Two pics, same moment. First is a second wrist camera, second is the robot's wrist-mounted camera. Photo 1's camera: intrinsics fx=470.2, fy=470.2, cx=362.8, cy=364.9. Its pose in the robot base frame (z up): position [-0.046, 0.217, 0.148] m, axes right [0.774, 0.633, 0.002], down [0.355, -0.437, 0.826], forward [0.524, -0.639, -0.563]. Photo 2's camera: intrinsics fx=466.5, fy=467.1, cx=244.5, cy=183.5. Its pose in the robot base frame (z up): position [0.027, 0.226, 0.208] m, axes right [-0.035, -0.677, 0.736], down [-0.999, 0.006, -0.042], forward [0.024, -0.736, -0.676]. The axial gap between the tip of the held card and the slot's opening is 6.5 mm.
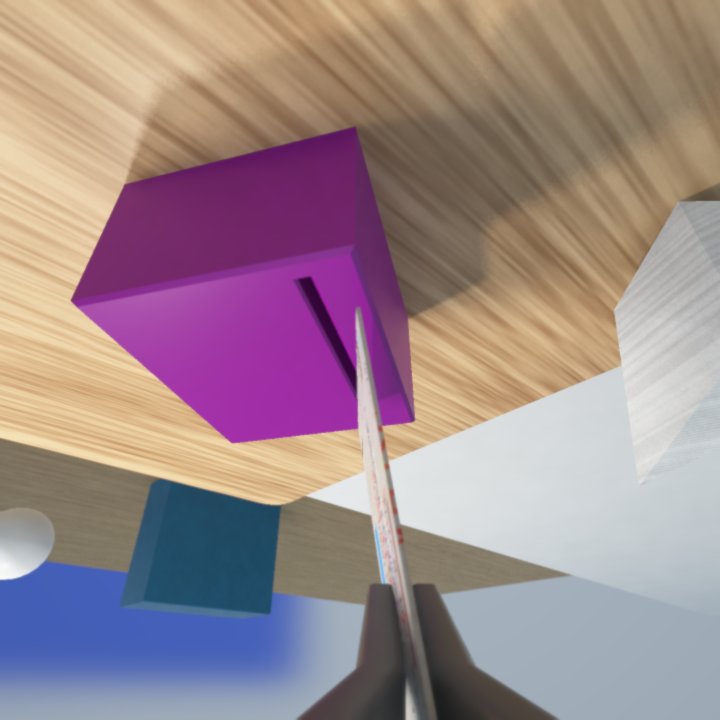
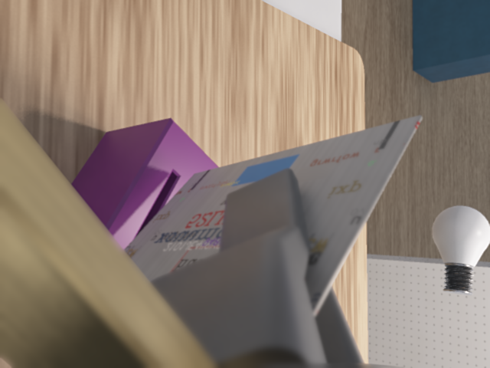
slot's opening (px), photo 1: [341, 354]
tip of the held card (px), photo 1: [358, 378]
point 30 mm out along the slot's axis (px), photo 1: [337, 462]
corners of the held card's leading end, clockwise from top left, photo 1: [355, 311], [359, 310], [361, 426], [358, 426]
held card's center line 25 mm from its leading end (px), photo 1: [373, 469]
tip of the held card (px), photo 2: [145, 227]
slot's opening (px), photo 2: [138, 241]
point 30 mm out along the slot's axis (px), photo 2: [199, 245]
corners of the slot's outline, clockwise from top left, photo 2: [173, 171], [178, 176], [98, 322], [90, 318]
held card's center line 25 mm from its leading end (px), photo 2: [189, 222]
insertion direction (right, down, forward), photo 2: [-0.74, 0.04, 0.68]
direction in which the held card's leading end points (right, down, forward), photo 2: [-0.65, 0.13, 0.75]
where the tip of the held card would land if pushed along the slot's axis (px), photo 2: [134, 227]
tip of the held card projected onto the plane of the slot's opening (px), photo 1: [359, 358]
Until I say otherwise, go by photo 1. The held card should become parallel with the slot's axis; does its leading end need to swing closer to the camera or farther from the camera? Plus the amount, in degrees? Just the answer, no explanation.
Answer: 1.7° closer
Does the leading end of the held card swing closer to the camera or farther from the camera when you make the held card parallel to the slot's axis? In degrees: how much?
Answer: 1.7° closer
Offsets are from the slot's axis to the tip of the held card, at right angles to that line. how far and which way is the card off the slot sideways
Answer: 4.7 mm right
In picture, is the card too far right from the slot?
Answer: Yes
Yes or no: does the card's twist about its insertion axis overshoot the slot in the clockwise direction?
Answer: Yes
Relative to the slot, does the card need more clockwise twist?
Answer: No.
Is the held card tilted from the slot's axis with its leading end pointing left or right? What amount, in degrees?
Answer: 7.9° left
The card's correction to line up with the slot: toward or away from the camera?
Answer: Toward
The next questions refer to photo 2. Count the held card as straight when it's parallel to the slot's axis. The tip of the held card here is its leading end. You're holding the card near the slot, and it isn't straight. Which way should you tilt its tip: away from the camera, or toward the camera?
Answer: toward
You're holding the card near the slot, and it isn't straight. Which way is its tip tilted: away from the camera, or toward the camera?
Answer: away
